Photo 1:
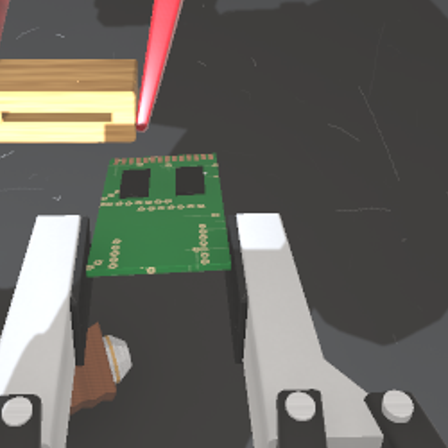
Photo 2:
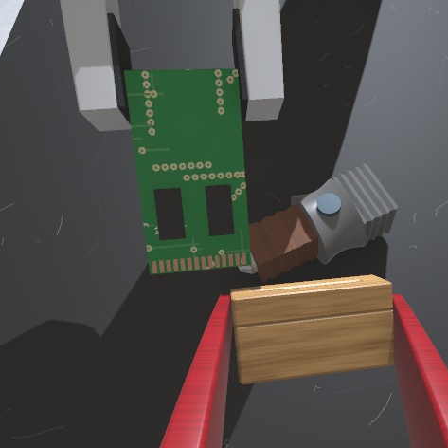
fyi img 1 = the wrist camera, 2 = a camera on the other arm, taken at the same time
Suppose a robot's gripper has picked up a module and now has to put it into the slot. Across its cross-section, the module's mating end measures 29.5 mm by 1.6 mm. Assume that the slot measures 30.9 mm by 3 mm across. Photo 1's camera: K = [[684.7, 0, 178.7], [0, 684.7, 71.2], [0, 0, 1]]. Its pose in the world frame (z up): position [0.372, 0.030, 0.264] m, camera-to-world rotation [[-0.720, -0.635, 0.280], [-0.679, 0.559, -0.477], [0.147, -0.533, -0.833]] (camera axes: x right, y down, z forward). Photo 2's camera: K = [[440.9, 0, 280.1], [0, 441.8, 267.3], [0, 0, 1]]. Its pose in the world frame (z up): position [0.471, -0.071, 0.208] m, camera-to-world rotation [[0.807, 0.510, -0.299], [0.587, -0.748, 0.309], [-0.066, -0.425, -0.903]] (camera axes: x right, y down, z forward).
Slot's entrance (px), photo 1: [56, 117]
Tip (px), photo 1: [163, 158]
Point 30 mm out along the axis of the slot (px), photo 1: [38, 176]
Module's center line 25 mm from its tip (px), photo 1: [161, 201]
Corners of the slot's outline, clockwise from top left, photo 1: [1, 113], [111, 113], [112, 122], [2, 122]
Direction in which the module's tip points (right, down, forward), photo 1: [-0.01, -0.29, 0.96]
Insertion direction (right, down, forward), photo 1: [-0.02, -0.41, 0.91]
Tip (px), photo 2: [201, 269]
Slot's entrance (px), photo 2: [308, 285]
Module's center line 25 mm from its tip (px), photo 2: [193, 183]
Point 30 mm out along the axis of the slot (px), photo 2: [300, 178]
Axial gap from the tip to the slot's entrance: 6.4 mm
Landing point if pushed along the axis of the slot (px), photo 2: [203, 290]
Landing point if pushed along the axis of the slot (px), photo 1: [163, 146]
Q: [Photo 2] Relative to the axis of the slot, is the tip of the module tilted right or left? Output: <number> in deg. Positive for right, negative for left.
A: -1
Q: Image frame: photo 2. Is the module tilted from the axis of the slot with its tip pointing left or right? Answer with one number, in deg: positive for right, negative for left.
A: -1
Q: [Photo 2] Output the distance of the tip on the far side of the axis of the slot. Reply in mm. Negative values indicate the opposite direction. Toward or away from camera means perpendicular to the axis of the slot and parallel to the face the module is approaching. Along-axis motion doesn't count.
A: 7.9
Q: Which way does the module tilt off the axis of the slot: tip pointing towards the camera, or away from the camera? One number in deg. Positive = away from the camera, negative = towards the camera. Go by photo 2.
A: 7
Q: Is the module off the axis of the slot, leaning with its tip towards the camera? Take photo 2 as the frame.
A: No
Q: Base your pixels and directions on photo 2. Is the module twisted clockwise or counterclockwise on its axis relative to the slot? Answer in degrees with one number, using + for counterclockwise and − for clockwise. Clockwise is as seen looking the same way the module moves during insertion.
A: 4
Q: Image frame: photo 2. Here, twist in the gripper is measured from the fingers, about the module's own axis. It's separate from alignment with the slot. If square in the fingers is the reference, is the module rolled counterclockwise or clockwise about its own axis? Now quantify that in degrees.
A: 3° counterclockwise
